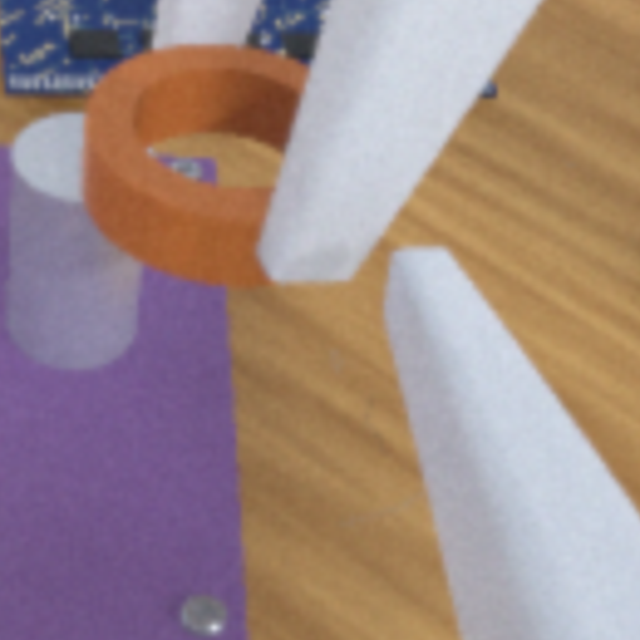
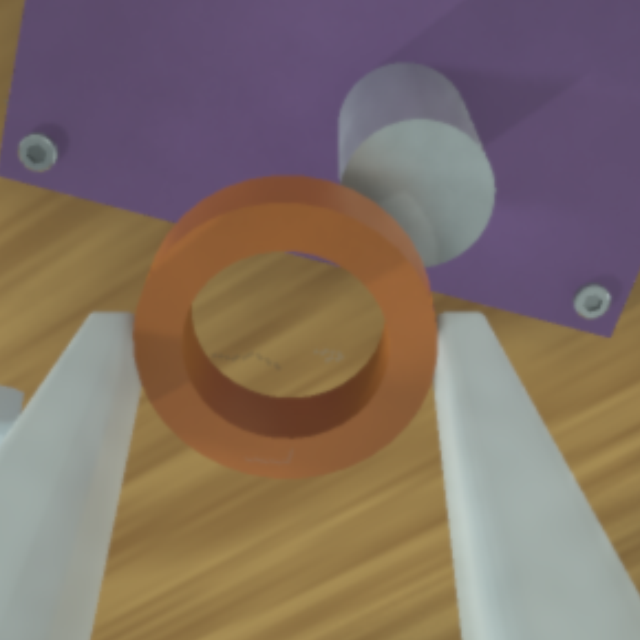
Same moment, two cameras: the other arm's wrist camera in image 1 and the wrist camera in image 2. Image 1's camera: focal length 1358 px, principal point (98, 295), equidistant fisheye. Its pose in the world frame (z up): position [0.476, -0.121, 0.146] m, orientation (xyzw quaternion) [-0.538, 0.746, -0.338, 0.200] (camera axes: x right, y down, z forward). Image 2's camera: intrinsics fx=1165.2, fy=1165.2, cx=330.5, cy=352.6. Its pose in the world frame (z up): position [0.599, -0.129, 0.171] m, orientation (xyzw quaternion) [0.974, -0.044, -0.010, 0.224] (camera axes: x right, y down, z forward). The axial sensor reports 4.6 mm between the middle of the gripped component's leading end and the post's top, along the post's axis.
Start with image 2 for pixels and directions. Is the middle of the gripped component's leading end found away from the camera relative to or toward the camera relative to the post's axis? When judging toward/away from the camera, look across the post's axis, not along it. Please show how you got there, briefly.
Image 2: leading end at (288, 312), post at (417, 195)
Image 1: leading end at (221, 191), post at (83, 155)
Let g be the gap along the axis, d the offset away from image 2's camera, and s the offset to the right in image 2
s ≈ -16.2 mm
In image 2 it looks 10.3 mm out along the axis: 0.32 g + 0.93 d + 0.17 s = 10.3
In image 1 it looks -3.1 mm out along the axis: 0.79 g + 0.21 d + 0.58 s = -3.1
Solving: g = 4.7 mm, d = 12.4 mm
Answer: Away
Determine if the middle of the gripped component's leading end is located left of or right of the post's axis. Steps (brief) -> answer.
Leading end at (288, 312), post at (417, 195)
Gap along the axis ≈ 4.6 mm
Pushed straight on, it lands at (289, 297)
Its miss has a component of 131.9 px left
Scale that way ≈ 8.14 px/mm
Offset = 131.9 / 8.14 = 16.2 mm
Answer: Left
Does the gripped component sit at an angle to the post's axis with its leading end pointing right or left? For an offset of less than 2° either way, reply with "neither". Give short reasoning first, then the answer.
Leading end at (288, 312)
10 mm back along its center line: (285, 347)
If it were straight, that would be at (285, 347)
The difference has a component of 0.0 px right
At about 8.76 px/mm, that's 0.0 / 8.76 = 0.0 mm
Its back end leans asin(0.0 / 10) = 0° that way
Answer: neither
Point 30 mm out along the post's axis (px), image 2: (437, 293)
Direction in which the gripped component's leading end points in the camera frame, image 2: [0.00, -0.44, 0.90]
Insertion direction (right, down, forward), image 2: [0.00, -0.44, 0.90]
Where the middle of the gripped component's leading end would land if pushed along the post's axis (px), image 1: (216, 219)
